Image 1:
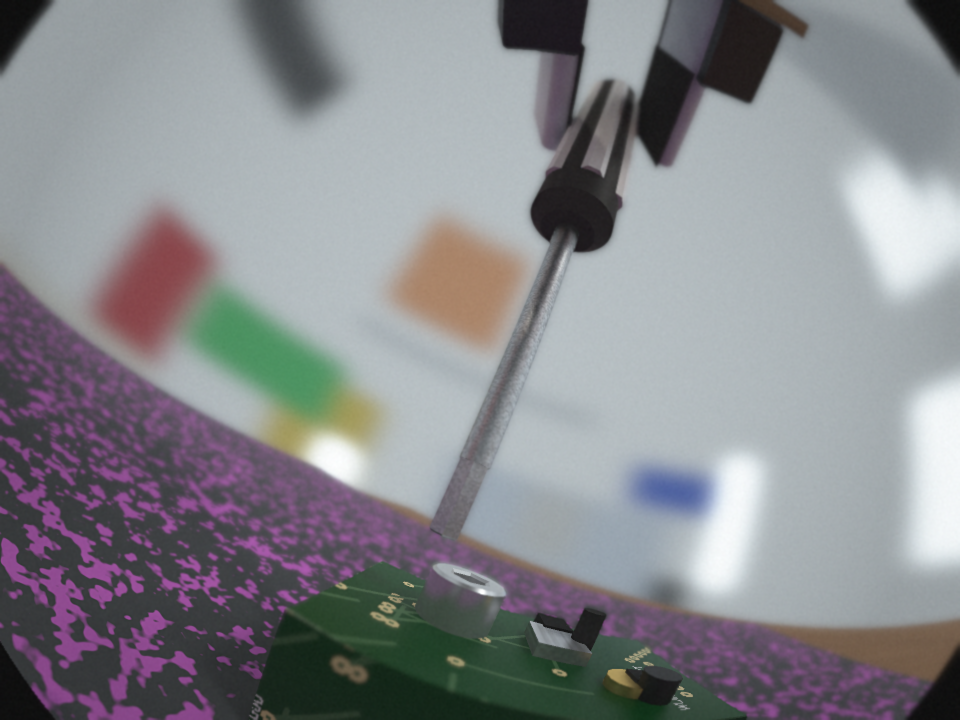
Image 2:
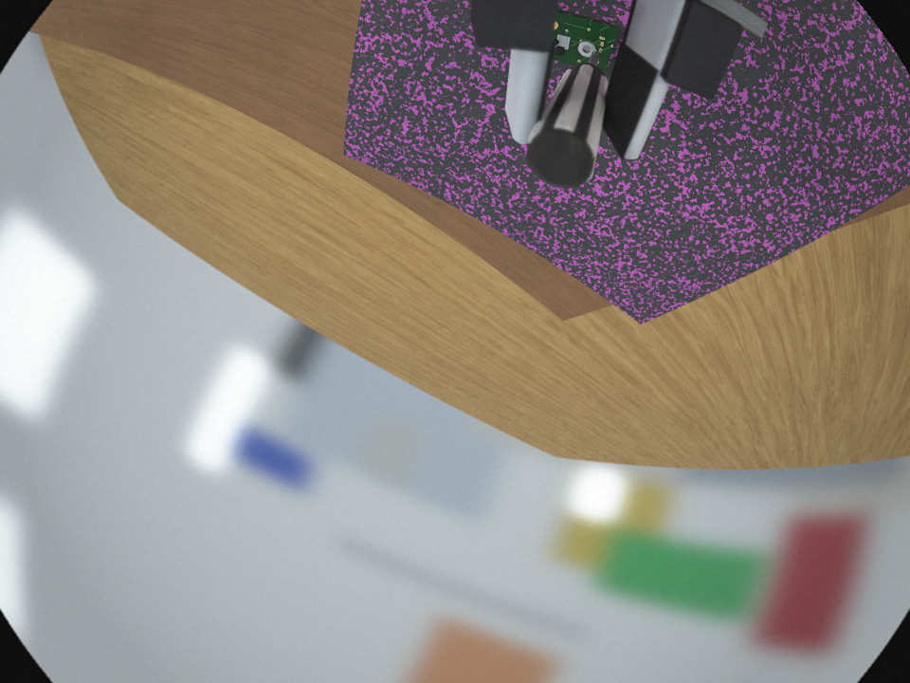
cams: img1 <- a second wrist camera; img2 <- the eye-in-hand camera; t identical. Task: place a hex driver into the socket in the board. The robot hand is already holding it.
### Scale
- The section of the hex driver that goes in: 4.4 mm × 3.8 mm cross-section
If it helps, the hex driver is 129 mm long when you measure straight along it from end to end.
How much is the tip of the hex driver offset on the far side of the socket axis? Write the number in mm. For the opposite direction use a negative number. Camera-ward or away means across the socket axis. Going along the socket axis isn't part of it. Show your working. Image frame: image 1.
Image 1: tip at (443, 534), socket at (470, 577)
Image 2: tip at (595, 54), socket at (586, 49)
Let g be the gap along the axis, d the offset away from image 1's camera, and s the offset to the right in image 1
s ≈ -5.2 mm
In image 1 it looks 3.7 mm out along the axis: 0.98 g + 0.21 d + 0.01 s = 3.7
In image 2 it looks 0.8 mm out along the axis: 0.22 g + 0.97 d + 0.11 s = 0.8
Solving: g = 3.7 mm, d = 0.6 mm
=> +0.6

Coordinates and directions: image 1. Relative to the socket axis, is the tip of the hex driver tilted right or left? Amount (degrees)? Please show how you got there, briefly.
Tip at (443, 534)
50 mm back along its center line: (563, 241)
If it were straight, that would be at (559, 240)
The difference has a component of 4.1 px right
At about 5.68 px/mm, that's 4.1 / 5.68 = 0.7 mm
Its rear end leans asin(0.7 / 50) = 1° that way, so its tip points left
=> 1° left

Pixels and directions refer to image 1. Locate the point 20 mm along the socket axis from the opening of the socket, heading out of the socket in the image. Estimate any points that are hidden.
(529, 431)

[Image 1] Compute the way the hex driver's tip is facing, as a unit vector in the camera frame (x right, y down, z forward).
[-0.38, 0.85, -0.37]

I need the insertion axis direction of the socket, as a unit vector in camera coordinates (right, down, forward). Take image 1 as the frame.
[-0.37, 0.85, -0.37]

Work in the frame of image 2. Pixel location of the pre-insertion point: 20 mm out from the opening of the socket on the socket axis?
(584, 56)

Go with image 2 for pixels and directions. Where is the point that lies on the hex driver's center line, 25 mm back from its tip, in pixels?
(592, 64)

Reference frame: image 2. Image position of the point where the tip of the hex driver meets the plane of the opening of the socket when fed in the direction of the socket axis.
(595, 53)

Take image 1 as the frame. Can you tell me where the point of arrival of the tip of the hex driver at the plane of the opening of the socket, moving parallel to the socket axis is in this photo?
(431, 560)

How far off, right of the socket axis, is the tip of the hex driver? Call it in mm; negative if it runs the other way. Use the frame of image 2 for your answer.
+5.2

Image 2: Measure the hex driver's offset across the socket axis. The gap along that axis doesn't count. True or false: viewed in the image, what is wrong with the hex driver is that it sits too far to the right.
True
